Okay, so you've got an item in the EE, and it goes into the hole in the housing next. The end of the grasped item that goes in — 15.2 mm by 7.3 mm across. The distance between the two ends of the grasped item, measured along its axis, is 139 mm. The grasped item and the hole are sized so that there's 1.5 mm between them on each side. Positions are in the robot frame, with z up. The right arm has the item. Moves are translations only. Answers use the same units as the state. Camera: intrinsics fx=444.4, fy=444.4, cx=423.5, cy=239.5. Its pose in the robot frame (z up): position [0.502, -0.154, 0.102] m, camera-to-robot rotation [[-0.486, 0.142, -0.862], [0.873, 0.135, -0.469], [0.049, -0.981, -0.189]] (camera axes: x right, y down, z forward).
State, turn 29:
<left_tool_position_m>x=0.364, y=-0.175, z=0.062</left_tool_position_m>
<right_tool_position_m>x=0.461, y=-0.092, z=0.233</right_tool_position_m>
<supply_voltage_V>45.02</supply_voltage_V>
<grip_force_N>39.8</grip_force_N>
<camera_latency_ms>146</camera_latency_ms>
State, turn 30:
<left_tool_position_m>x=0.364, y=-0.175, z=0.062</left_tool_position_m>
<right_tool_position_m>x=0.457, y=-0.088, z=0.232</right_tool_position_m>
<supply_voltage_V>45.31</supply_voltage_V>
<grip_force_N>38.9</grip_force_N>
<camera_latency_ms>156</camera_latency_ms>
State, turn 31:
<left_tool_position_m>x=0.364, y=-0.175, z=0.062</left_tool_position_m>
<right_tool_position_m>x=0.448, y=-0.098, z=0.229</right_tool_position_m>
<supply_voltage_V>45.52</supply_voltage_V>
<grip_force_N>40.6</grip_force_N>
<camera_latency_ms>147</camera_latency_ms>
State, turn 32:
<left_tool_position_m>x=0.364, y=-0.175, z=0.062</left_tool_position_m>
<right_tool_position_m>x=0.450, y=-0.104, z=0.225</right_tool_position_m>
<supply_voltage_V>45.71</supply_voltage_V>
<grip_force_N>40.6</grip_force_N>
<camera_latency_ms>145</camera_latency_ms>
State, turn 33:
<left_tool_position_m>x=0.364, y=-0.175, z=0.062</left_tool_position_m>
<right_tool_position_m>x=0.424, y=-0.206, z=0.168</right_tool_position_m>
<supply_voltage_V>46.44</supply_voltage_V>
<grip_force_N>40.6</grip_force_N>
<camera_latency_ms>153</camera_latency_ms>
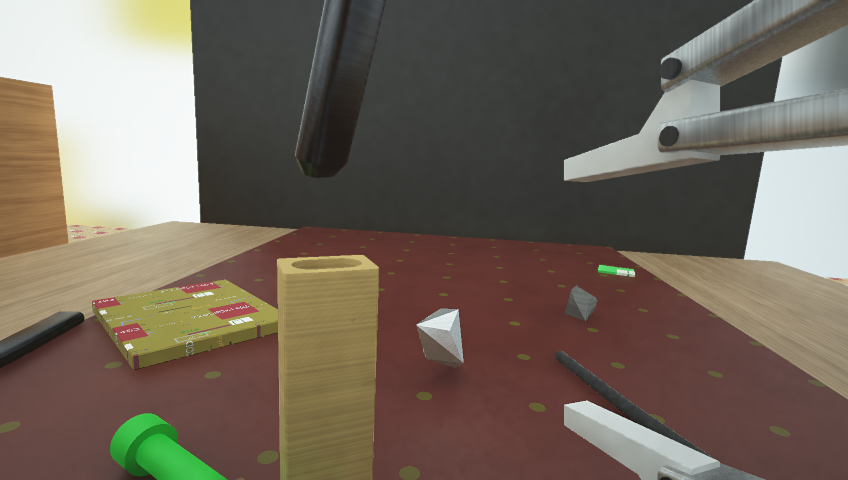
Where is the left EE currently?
x=0.364, y=-0.175, z=0.062
